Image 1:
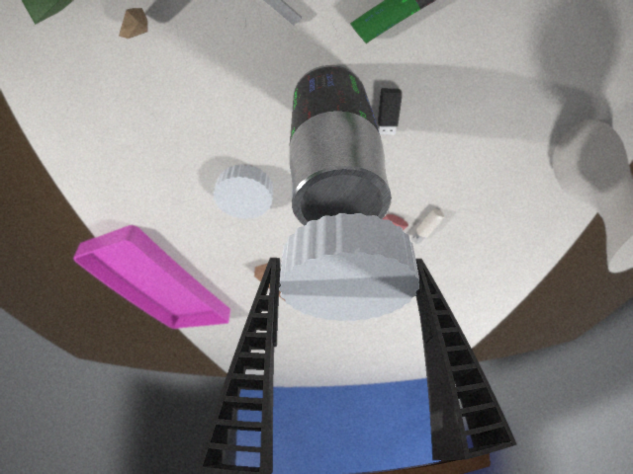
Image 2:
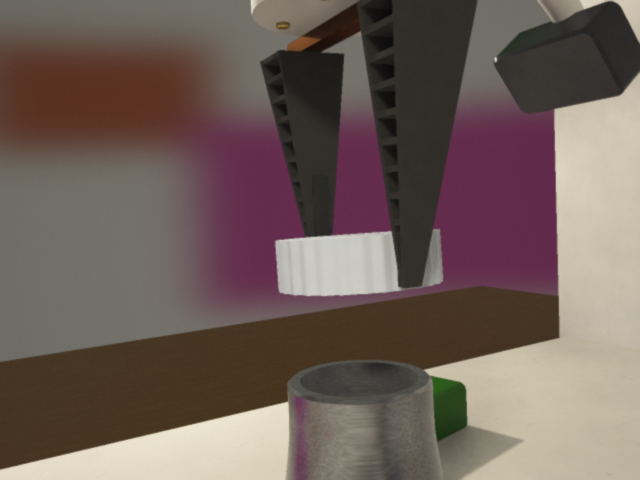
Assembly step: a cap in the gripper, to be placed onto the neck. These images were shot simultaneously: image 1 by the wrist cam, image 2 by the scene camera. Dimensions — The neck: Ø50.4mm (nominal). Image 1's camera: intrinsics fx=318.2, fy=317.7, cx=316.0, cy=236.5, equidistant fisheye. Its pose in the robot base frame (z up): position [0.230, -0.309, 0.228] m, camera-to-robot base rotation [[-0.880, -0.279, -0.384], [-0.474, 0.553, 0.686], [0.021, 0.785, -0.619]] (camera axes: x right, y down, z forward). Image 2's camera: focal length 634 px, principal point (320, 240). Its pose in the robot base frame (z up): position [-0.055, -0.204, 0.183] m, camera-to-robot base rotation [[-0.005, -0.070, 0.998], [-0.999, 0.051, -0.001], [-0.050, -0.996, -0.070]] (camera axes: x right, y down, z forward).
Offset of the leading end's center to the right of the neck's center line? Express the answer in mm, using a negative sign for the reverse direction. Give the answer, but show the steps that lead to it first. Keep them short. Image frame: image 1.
Leading end at (348, 257), neck at (342, 206)
Gap along the axis ≈ 32.5 mm
Pushed straight on, it lands at (342, 203)
Its miss has a component of 1.1 px to the right
Scale that way ≈ 2.01 px/mm
Offset = 1.1 / 2.01 = 0.5 mm
So: 0.5

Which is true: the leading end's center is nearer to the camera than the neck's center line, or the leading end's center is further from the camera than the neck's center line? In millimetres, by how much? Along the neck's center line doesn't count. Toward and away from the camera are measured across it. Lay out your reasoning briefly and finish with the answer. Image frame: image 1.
Image 1: leading end at (348, 257), neck at (342, 206)
Image 2: leading end at (360, 285), neck at (359, 378)
Let g be the gap along the axis, d the offset away from image 1's camera, and s the offset to the right in image 1
s ≈ 0.5 mm
In image 1 it looks 22.2 mm out along the axis: 0.73 g + 0.69 d = 22.2
In image 2 it looks 31.4 mm out along the axis: 0.96 g - 0.18 d - 0.22 s = 31.4
Solving: g = 32.4 mm, d = -2.1 mm
So: 2.1 mm nearer

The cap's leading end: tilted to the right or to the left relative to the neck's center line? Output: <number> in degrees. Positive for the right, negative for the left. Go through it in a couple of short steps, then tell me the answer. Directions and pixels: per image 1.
Leading end at (348, 257)
10 mm back along its center line: (348, 277)
If it were straight, that would be at (350, 277)
The difference has a component of 1.2 px to the left
At about 2.42 px/mm, that's 1.2 / 2.42 = 0.5 mm
Its tail end leans asin(0.5 / 10) = 3° that way, so its leading end points to the right
So: 3
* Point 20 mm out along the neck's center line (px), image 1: (345, 237)
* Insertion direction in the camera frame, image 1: [-0.02, -0.79, 0.62]
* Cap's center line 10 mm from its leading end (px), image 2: (358, 256)
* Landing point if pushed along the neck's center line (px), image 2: (364, 377)
